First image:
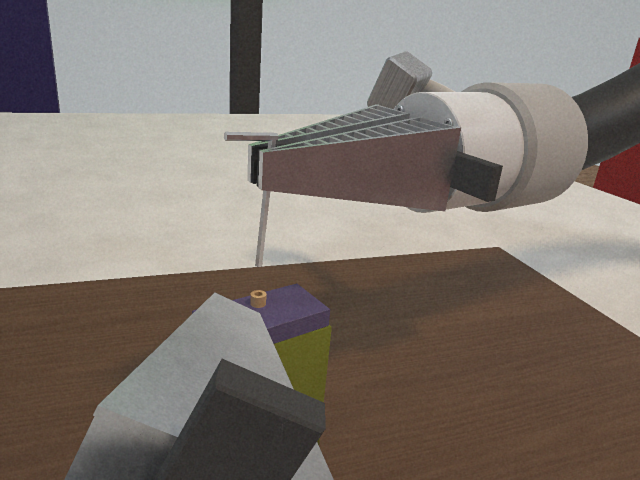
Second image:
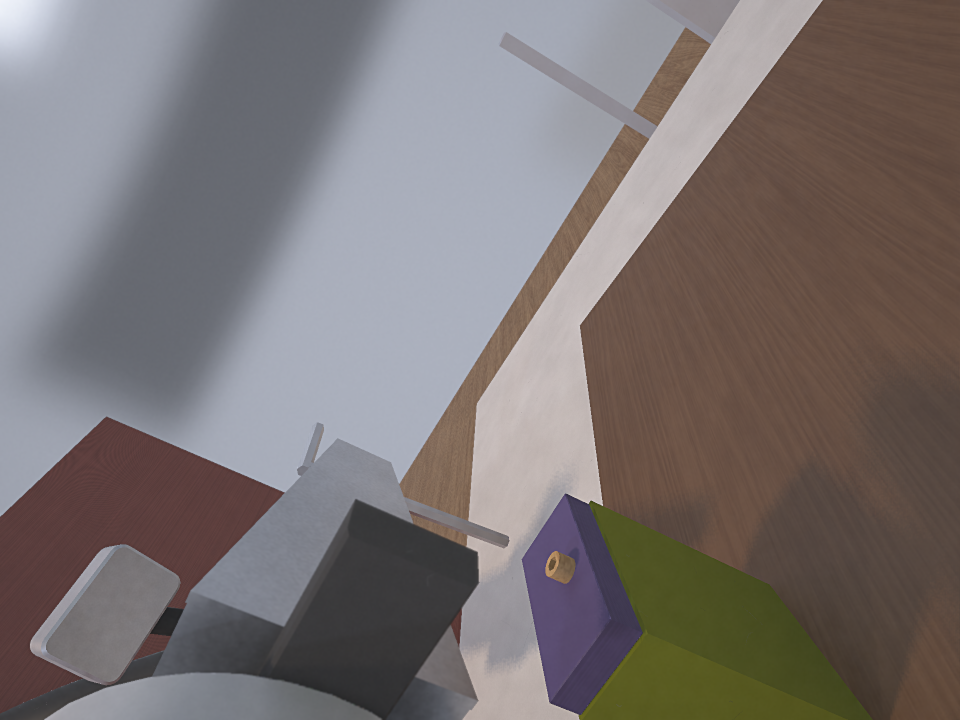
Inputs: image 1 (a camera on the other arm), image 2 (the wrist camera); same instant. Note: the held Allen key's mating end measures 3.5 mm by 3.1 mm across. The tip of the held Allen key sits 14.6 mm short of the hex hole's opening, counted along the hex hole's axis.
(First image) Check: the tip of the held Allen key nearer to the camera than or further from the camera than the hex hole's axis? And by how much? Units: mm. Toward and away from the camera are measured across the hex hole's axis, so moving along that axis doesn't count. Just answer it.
nearer, 0.2 mm
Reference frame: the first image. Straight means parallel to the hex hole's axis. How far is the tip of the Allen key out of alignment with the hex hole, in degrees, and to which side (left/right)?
4 degrees, left
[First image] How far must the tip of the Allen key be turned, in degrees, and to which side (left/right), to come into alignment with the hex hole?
4 degrees, right
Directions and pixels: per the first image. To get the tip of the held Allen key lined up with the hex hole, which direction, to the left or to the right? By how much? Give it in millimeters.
right, 0.5 mm
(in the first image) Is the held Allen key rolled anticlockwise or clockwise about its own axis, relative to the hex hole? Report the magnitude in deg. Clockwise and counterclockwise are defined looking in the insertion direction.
Can't tell exactly from this view: probably between 24° clockwise and 6° anticlockwise. A closer look or another angle would help.
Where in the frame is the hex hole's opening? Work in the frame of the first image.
(258, 293)
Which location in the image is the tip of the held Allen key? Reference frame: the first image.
(258, 265)
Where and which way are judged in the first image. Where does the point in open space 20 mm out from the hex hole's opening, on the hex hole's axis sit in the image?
(260, 254)
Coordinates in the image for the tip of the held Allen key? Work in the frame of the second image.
(506, 542)
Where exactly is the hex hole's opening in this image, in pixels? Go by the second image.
(552, 563)
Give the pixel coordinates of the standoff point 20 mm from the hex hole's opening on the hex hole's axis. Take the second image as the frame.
(489, 536)
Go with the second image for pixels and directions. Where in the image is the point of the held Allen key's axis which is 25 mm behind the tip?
(424, 511)
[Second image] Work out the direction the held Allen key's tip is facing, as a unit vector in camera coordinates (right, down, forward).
[0.89, 0.40, 0.23]
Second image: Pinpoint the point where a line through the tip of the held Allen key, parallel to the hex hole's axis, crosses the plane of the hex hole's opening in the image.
(552, 562)
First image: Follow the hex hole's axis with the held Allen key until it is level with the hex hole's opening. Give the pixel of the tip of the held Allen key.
(257, 294)
